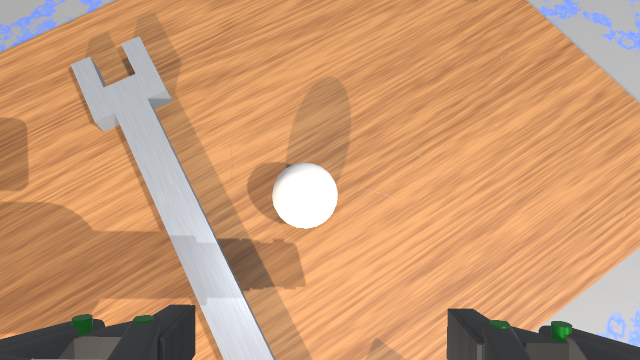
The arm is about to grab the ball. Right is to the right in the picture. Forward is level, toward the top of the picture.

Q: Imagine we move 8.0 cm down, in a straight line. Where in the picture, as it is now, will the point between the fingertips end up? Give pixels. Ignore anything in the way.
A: (320, 344)

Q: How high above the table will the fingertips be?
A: 0.6 cm

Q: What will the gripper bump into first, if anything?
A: The wrench

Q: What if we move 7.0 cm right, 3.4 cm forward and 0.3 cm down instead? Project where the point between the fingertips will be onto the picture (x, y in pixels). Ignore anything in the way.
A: (534, 222)

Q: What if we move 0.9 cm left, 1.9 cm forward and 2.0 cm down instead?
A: (295, 278)

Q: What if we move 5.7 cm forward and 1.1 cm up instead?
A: (320, 140)

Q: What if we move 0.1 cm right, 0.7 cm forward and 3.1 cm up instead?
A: (325, 289)

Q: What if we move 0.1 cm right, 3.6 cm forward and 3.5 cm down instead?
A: (323, 241)

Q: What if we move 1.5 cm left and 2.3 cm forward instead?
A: (274, 254)
